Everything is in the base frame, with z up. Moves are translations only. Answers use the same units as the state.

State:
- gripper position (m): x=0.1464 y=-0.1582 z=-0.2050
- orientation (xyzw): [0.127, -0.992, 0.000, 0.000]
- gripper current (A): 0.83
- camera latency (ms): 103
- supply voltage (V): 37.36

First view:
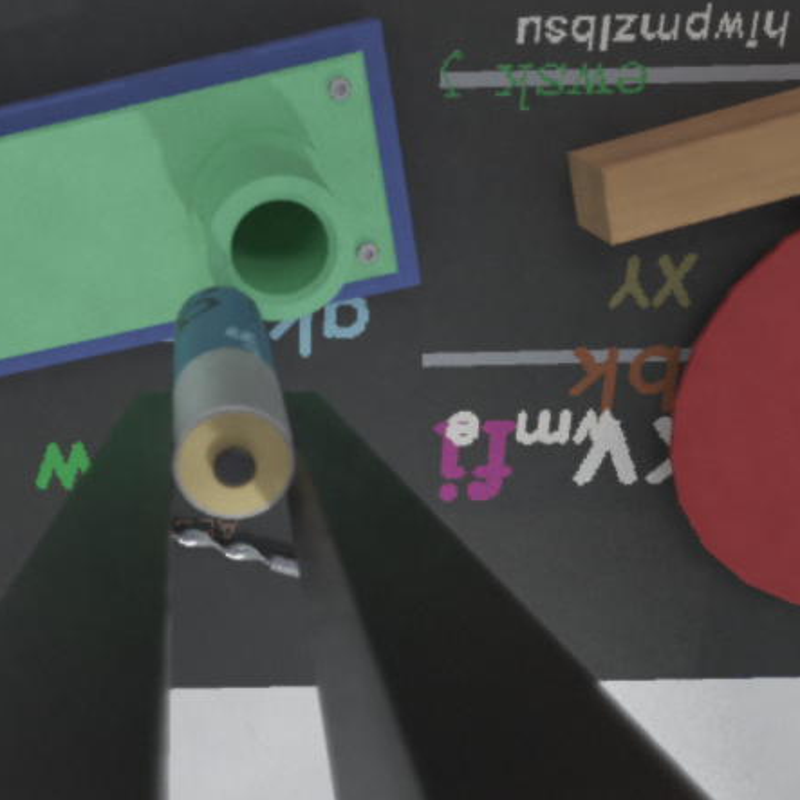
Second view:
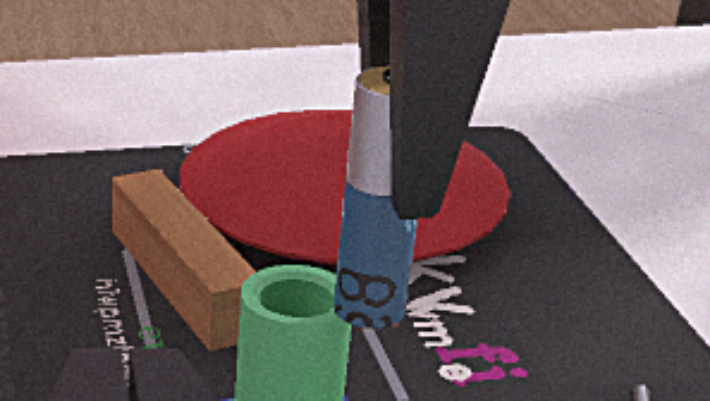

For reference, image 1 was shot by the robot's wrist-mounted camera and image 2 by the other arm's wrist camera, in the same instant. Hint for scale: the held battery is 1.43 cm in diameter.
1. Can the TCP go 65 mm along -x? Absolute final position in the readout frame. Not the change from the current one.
x=0.0814 y=-0.1582 z=-0.2050
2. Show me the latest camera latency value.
103 ms
